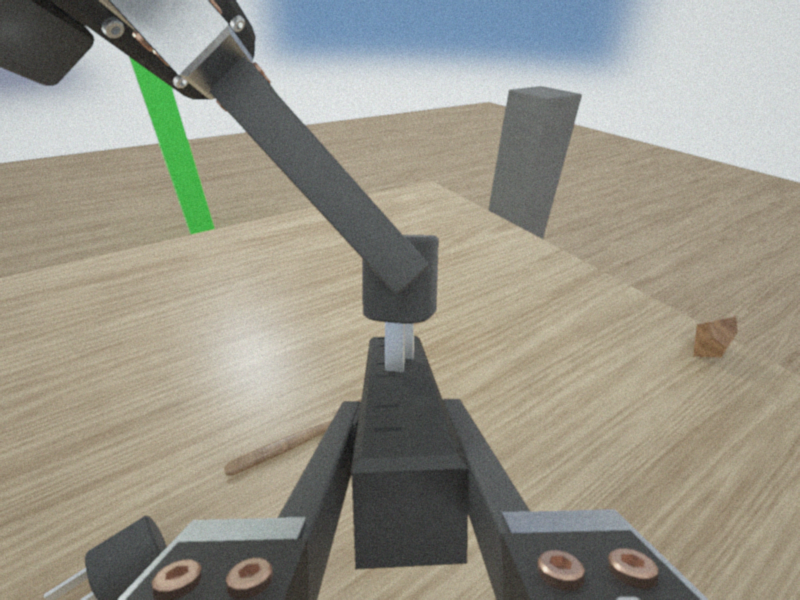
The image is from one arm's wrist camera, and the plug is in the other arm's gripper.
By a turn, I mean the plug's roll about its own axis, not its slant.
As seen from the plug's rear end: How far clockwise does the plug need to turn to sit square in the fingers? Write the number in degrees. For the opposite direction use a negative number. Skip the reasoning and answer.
-19
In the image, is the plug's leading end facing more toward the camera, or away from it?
Away
